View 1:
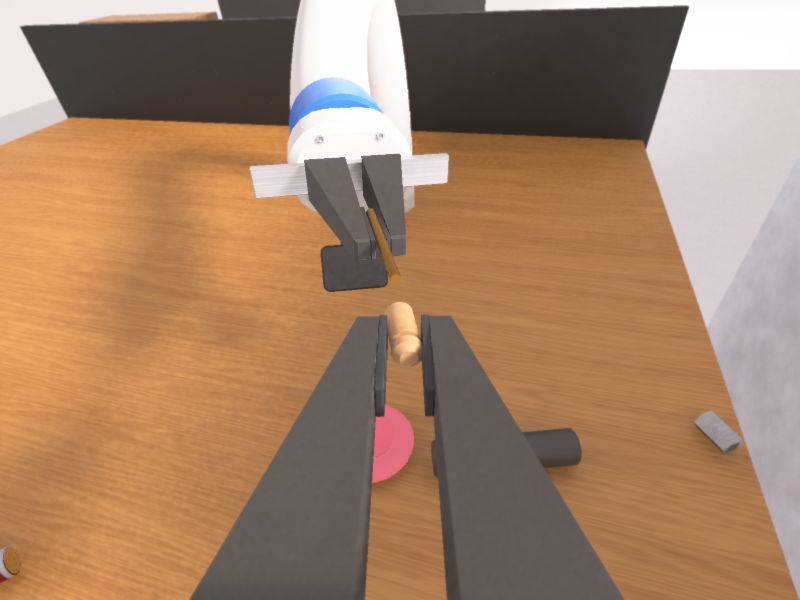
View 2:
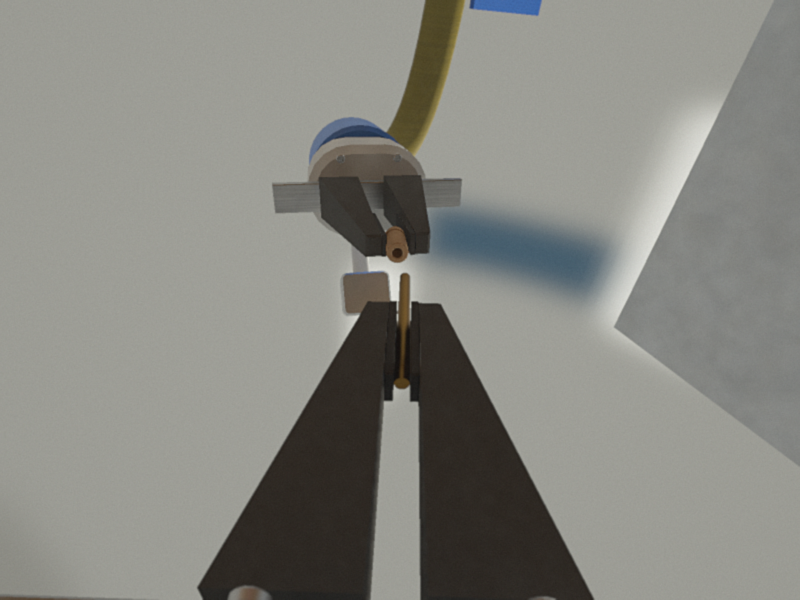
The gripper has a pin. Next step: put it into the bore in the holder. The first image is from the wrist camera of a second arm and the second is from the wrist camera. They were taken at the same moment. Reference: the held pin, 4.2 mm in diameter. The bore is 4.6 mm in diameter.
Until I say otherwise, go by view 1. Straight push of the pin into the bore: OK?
No. Swing the pin's tail end 3.9° to the right and 6.3° away from the viewer, pivoting on its tip. Shift the pin 2.0 mm to the left and 1.5 mm away from the viewer. Then guide it straight in.
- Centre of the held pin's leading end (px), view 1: (395, 279)
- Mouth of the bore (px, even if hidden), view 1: (398, 313)
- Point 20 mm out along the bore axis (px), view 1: (391, 284)
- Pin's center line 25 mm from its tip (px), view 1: (383, 246)
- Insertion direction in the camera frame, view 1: [0.13, 0.51, -0.85]
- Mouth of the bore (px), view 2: (397, 253)
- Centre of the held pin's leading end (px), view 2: (404, 277)
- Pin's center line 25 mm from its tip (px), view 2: (403, 314)
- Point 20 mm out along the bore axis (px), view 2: (400, 272)
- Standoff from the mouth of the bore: 20.4 mm
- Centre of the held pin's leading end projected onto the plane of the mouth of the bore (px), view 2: (401, 257)
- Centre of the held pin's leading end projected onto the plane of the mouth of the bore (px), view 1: (403, 308)
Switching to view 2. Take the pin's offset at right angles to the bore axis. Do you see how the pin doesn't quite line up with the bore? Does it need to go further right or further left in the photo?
It needs to go further left.
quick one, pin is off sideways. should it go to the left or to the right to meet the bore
to the left
